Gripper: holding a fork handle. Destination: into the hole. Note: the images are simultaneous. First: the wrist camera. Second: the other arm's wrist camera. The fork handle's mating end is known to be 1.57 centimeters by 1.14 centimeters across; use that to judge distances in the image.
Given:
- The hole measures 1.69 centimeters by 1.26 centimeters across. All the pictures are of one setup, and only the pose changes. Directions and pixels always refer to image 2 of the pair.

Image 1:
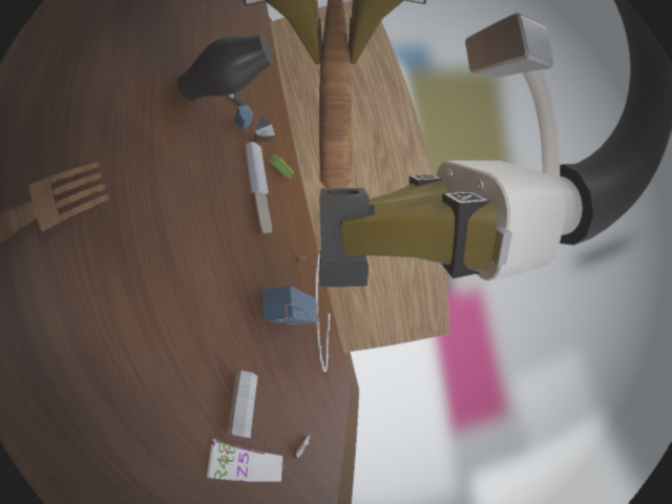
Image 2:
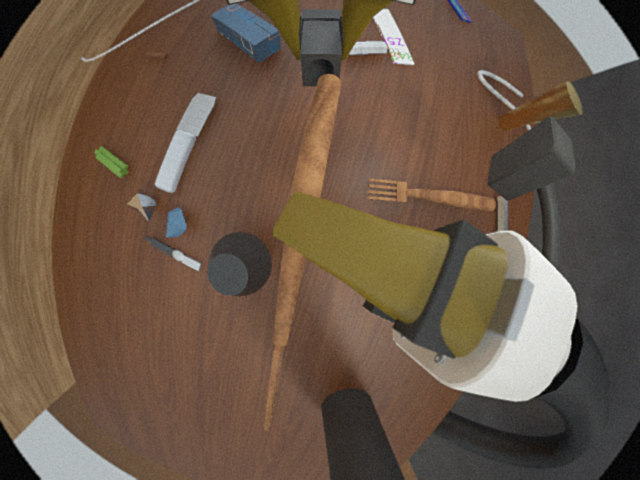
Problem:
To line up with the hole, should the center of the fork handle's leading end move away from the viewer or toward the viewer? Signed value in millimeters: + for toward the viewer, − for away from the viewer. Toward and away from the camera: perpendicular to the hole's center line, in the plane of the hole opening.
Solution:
4
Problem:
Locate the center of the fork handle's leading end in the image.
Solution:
(330, 80)

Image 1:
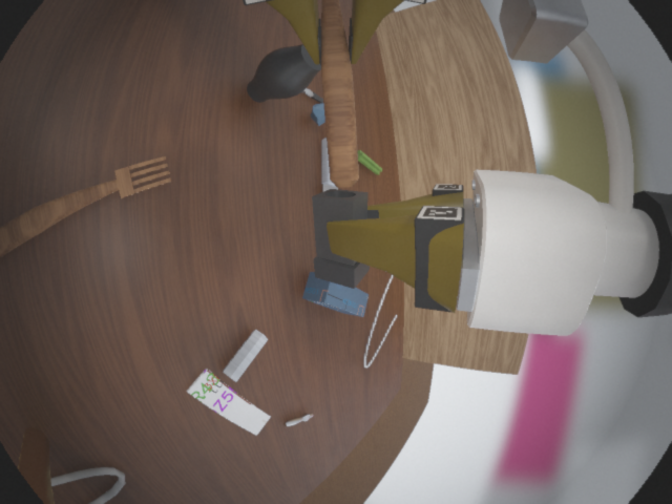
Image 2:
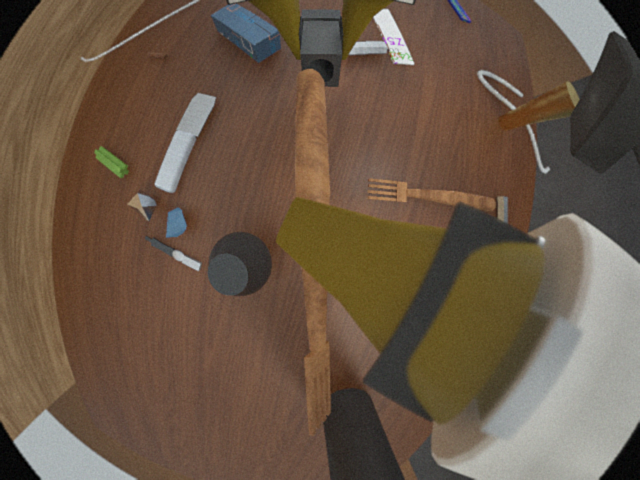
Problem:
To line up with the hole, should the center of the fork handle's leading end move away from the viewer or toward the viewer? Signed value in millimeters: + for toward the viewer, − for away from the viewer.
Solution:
0
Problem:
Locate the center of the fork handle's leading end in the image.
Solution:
(310, 75)

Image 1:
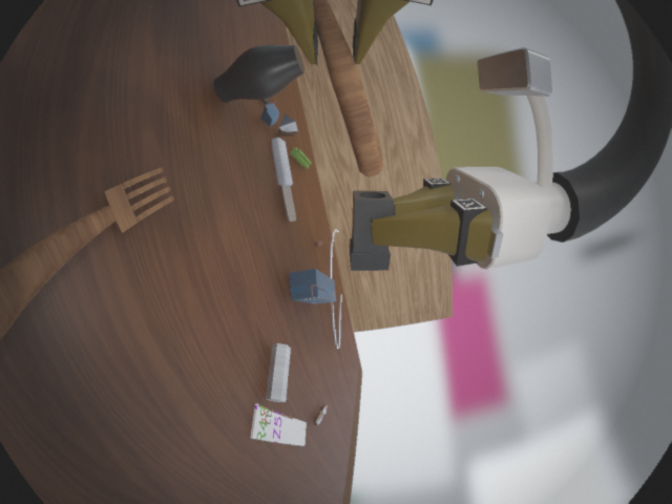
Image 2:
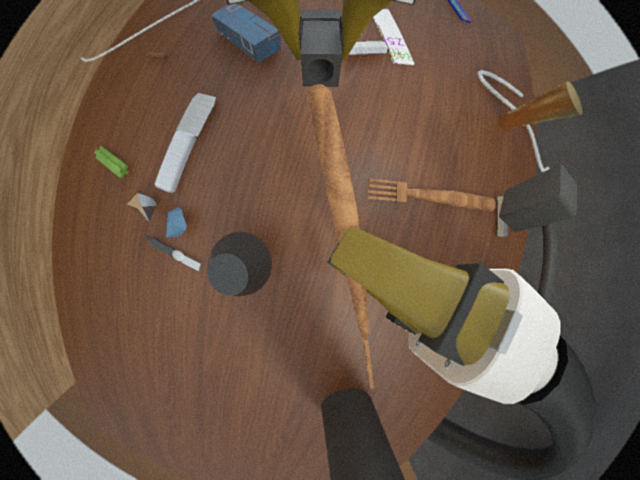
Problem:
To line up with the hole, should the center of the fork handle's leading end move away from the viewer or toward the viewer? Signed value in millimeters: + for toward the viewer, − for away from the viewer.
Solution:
0
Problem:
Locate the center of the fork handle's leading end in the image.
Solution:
(317, 89)

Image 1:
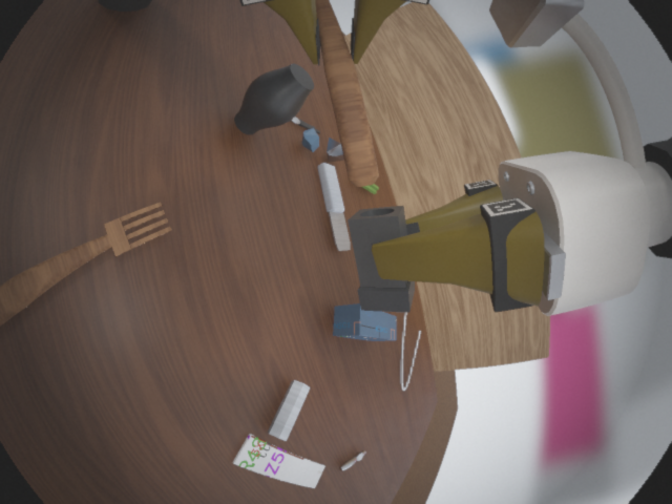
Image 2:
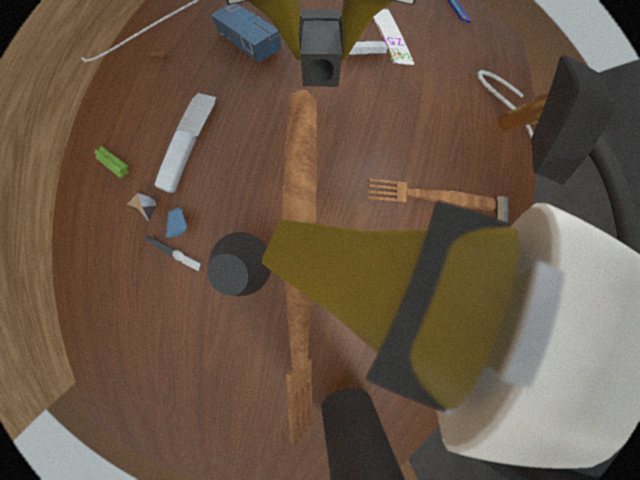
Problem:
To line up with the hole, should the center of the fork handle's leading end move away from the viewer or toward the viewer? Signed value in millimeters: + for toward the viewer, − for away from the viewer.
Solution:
6
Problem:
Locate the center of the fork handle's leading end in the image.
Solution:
(303, 95)

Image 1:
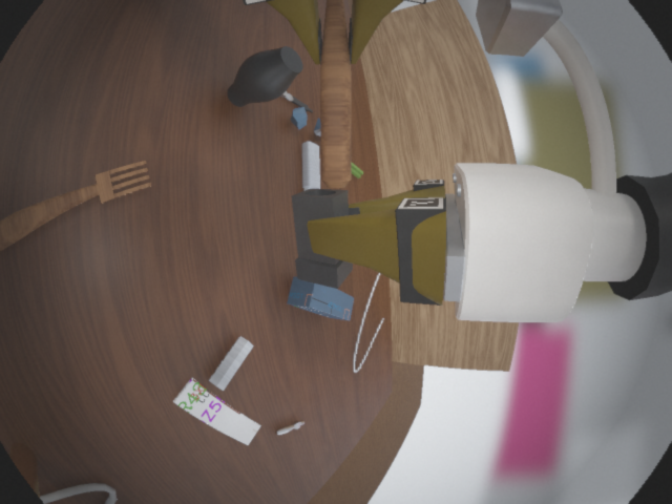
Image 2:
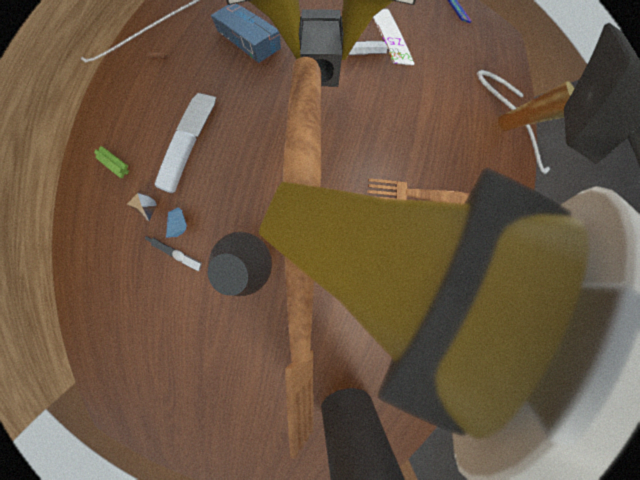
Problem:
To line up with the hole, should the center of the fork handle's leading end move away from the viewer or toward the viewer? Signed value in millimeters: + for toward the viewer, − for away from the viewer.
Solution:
-6
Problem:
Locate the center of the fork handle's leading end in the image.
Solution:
(307, 64)
